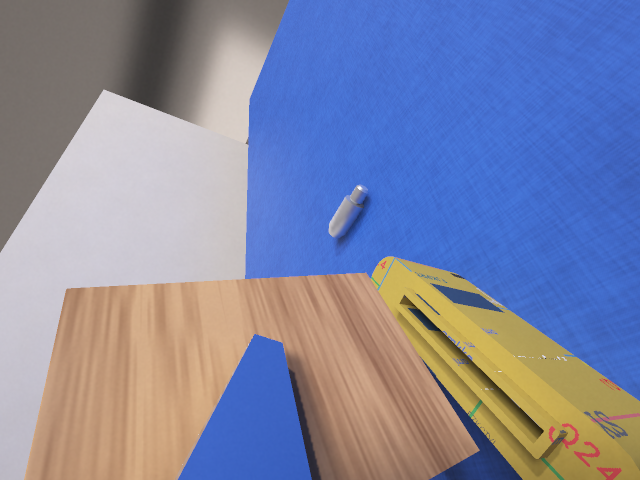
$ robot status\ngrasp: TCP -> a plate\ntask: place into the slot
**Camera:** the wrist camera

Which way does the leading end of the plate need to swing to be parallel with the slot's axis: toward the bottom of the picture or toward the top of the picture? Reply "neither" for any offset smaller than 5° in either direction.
Down
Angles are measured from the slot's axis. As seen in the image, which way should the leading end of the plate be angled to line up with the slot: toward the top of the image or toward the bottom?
bottom
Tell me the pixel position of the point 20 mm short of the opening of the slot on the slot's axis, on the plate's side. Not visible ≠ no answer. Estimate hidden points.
[410, 347]
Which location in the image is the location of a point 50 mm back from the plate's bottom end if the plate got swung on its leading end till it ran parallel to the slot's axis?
[252, 332]
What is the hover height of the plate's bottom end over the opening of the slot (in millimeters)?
20.7 mm
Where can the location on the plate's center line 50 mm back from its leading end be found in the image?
[248, 382]
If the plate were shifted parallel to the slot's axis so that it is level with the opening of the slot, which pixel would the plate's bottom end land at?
[454, 349]
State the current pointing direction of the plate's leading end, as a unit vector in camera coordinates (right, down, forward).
[0.86, 0.01, 0.51]
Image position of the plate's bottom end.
[409, 345]
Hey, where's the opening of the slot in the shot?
[453, 351]
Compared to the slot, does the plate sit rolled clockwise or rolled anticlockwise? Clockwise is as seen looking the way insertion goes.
Clockwise
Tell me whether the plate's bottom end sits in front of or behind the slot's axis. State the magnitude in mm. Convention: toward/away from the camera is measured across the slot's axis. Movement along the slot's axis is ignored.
In front, 0.3 mm
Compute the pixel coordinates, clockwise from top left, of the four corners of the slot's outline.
[404, 294], [544, 431], [533, 443], [399, 303]
